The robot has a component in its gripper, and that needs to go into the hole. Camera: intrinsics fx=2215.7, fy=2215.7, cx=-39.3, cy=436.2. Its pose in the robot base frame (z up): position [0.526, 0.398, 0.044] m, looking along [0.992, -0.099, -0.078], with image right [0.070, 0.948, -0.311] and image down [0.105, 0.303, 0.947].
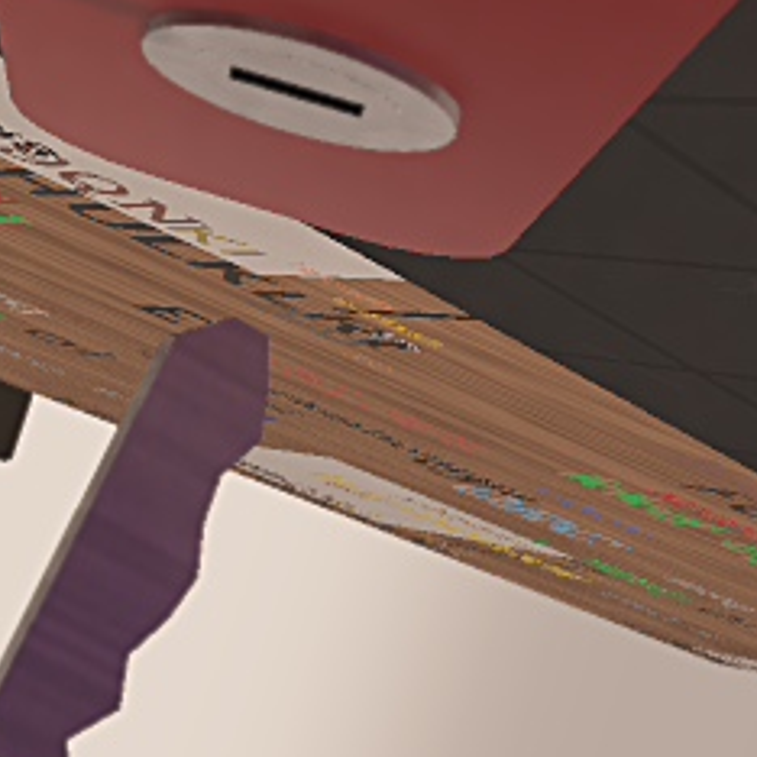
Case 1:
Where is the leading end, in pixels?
(244, 328)
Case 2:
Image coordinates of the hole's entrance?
(296, 91)
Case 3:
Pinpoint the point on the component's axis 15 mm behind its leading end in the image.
(142, 533)
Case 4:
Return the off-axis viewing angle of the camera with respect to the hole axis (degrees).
75
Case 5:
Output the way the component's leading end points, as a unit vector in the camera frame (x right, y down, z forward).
[0.45, -0.88, 0.13]
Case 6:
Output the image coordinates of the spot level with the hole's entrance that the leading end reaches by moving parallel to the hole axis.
(322, 83)
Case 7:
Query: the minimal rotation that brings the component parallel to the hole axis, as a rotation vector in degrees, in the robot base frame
[-9, 4, 0]
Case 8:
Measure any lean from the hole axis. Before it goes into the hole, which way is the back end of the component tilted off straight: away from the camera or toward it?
The back end is tilted 4° toward the camera.
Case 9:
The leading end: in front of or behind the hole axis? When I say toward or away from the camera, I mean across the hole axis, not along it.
in front
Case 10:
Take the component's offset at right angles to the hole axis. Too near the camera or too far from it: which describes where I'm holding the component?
Too near the camera.
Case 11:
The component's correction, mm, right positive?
-1 mm
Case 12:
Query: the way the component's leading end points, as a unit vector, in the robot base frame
[0.07, 0.15, -0.99]
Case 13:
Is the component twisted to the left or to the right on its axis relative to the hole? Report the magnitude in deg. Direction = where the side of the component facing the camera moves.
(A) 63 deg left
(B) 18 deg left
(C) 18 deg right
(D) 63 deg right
C
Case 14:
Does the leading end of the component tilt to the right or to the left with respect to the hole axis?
right
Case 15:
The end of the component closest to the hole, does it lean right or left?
It leans right.
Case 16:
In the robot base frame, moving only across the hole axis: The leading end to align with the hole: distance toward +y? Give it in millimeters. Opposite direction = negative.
-1
